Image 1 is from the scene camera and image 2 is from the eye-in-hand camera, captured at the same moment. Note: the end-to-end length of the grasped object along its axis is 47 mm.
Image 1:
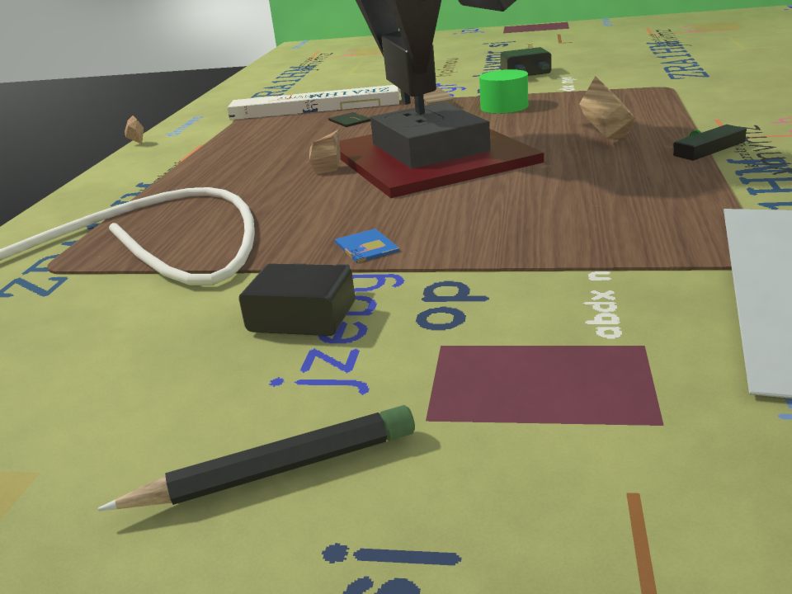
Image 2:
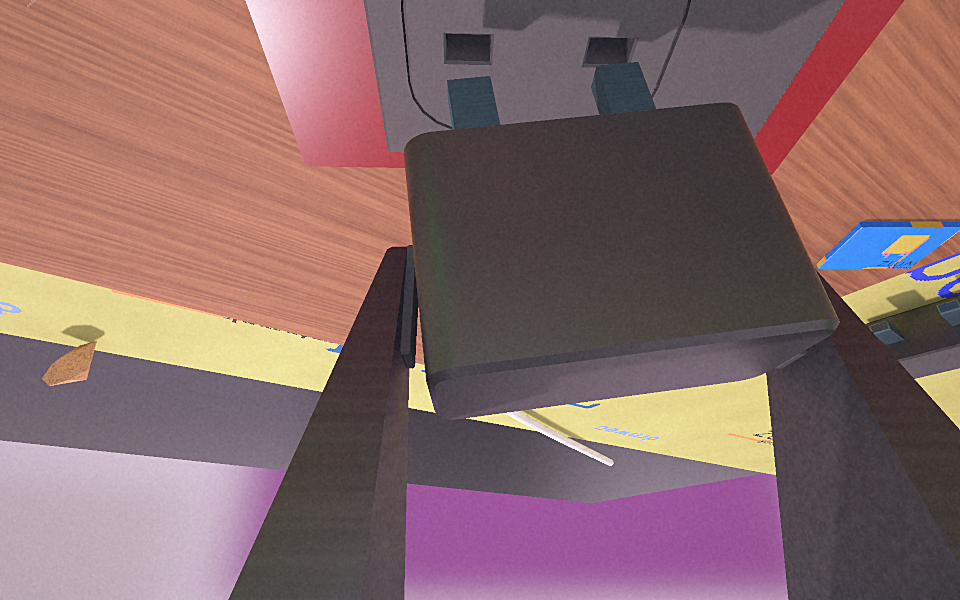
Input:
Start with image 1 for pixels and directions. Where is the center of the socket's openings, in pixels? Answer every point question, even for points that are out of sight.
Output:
(413, 117)
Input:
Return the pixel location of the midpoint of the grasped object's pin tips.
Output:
(413, 108)
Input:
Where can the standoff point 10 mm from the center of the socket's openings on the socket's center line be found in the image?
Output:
(412, 103)
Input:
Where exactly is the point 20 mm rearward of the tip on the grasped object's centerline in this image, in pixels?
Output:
(410, 79)
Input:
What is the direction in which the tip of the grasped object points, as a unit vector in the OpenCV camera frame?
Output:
[0.10, 0.80, 0.59]
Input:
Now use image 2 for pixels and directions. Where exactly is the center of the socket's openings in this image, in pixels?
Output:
(539, 51)
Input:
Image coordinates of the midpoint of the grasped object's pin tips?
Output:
(541, 79)
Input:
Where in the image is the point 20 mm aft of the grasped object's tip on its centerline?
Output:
(569, 187)
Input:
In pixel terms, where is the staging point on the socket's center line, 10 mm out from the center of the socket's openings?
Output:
(543, 95)
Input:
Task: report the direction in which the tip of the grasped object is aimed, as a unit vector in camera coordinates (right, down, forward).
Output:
[-0.14, -0.90, 0.42]
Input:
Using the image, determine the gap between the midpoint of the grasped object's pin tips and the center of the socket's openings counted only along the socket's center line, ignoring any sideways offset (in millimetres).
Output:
6.7
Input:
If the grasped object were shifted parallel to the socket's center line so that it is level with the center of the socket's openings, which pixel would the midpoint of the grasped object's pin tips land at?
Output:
(538, 50)
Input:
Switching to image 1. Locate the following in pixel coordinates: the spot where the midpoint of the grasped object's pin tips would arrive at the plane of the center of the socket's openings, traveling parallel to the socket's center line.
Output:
(413, 117)
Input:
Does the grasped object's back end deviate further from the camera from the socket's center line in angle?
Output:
no
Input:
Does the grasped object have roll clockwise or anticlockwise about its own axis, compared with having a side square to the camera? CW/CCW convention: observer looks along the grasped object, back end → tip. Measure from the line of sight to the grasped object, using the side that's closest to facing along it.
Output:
anticlockwise
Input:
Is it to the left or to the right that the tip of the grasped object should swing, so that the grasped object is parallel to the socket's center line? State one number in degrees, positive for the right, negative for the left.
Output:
-1
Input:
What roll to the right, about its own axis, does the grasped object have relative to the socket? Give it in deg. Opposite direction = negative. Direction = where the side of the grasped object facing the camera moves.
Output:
2
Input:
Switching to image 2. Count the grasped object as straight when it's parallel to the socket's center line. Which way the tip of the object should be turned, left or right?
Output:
It should be turned to the right.
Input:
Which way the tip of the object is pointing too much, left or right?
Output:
It points too much to the left.
